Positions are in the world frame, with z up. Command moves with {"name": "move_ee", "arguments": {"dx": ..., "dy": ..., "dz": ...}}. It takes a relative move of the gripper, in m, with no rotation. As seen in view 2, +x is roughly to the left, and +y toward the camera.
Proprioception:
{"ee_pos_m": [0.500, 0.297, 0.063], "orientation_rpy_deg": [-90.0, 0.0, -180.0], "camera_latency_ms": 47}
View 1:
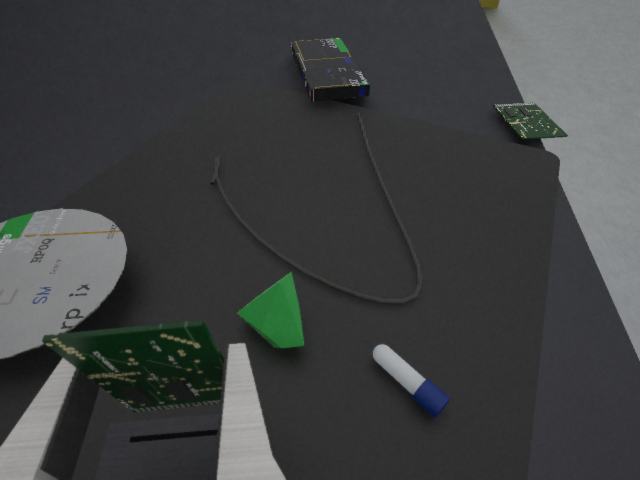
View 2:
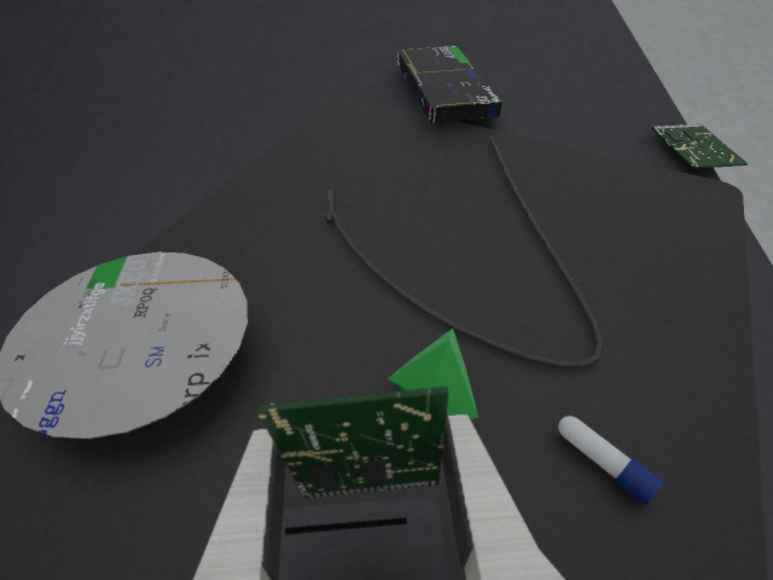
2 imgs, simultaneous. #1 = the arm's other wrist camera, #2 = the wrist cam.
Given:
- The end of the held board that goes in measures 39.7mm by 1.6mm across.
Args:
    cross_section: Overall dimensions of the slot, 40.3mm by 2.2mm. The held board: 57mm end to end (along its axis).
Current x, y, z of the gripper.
[0.500, 0.297, 0.063]

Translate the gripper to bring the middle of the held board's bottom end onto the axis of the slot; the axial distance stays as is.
{"name": "move_ee", "arguments": {"dx": 0.009, "dy": 0.001, "dz": 0.000}}

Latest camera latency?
47 ms
